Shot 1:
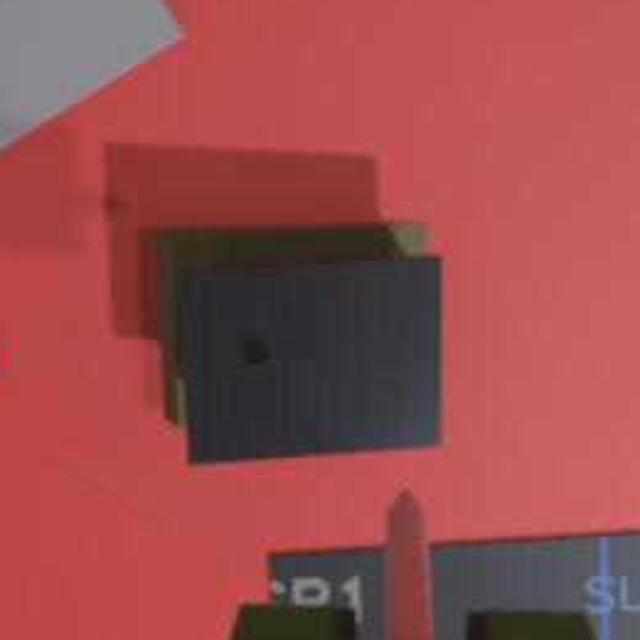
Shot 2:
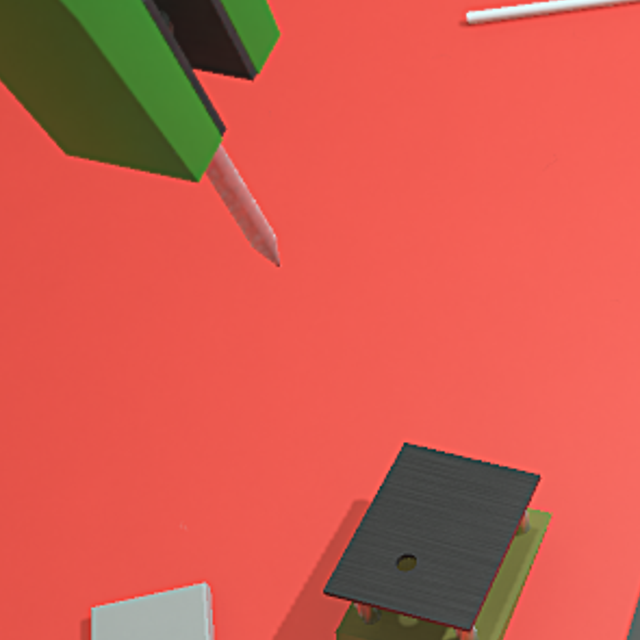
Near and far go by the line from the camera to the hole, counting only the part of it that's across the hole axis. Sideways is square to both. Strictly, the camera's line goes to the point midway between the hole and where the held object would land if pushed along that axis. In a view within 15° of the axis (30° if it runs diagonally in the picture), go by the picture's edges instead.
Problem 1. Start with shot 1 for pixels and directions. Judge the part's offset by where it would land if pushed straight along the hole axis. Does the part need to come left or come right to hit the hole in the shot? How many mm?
Left, 14.7 mm
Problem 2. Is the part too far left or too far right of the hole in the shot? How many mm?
Right, 14.7 mm
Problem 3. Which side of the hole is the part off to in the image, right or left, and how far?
Right, 14.7 mm
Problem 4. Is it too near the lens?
Yes
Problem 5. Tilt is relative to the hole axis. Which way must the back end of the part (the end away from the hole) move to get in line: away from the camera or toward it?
Away from the camera
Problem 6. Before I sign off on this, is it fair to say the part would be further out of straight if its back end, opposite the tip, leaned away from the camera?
No
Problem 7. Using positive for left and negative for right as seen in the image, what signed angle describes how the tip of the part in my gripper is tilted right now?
-10°
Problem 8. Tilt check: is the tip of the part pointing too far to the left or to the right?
right
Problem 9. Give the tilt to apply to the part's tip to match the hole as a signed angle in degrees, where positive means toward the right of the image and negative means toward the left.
-10°
